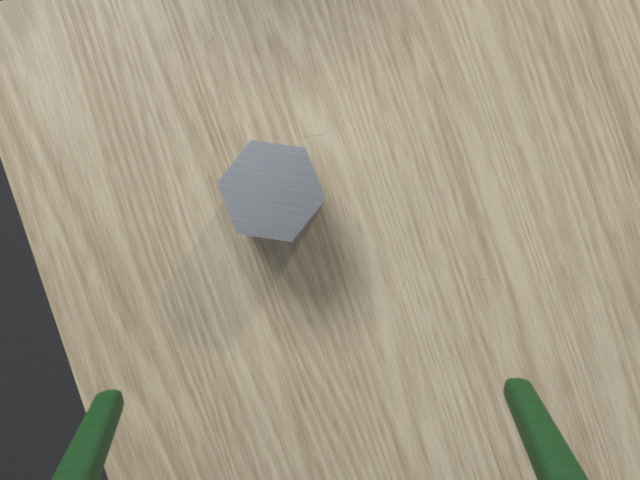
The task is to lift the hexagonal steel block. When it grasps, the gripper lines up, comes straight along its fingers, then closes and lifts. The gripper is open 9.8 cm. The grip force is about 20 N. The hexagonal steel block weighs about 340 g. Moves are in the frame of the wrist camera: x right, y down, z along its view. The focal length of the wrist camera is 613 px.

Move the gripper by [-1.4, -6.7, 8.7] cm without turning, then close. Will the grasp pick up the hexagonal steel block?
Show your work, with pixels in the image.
Open fingertips: [157, 174] and [403, 168]
Their height above the table: 2.7 cm
Way in: clear.
The fingers overlap it by 1.5 cm from their tips.
Width at the pads: 3.9 cm
Once gripped, the pads press on it about 10° from head-on.
Weight: about 340 g
Center of mass: [274, 194]
The pads can hold that.
Answer: Yes

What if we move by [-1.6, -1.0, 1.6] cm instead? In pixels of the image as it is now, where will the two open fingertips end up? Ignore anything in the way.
[85, 349] and [432, 339]
